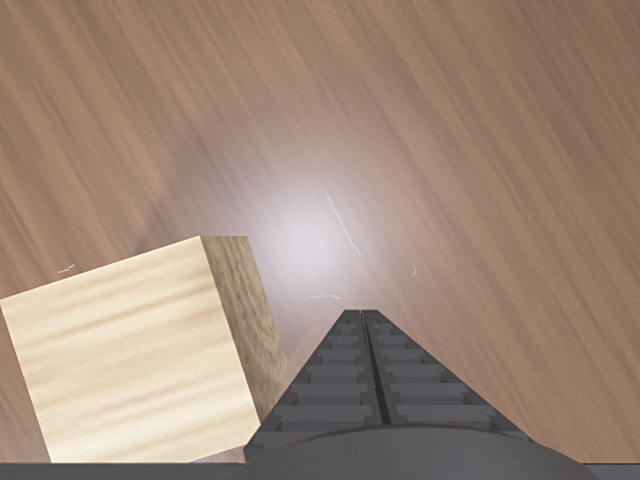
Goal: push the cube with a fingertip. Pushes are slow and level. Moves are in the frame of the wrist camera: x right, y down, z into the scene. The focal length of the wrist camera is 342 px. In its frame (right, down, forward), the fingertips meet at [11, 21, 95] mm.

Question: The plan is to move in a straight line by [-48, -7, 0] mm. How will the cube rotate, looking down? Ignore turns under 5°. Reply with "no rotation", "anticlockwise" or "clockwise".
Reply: anticlockwise

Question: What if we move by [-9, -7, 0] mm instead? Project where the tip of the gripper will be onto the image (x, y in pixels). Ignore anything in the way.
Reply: [327, 290]

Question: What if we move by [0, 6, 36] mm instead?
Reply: [349, 311]

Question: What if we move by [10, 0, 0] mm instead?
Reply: [394, 316]
